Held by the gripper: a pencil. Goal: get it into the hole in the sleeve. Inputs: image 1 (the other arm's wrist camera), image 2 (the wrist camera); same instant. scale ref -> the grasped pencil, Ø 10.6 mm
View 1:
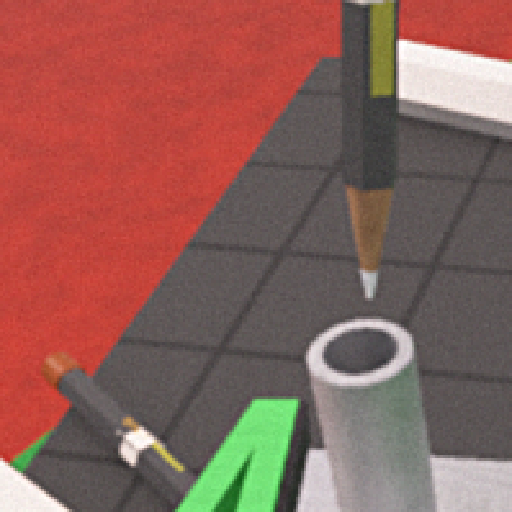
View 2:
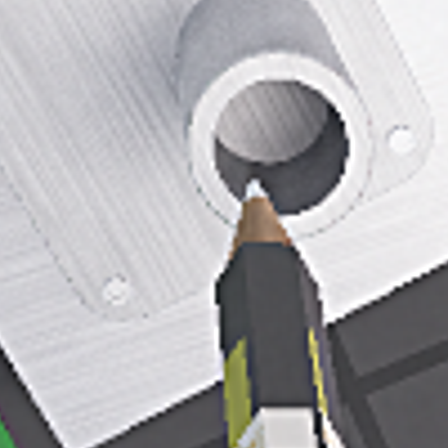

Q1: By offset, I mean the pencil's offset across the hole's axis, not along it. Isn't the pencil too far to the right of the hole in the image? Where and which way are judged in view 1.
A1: Yes

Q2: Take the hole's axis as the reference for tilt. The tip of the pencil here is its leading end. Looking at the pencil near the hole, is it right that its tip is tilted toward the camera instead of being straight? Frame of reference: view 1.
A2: Yes

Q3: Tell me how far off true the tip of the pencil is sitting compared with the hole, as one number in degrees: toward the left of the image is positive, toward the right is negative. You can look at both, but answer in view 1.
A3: 9°

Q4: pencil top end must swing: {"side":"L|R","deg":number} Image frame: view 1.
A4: {"side":"L","deg":9}

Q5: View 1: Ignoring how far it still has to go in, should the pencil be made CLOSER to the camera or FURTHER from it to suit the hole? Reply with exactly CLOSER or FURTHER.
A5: FURTHER

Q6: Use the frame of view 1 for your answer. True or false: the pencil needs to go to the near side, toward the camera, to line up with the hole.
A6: False
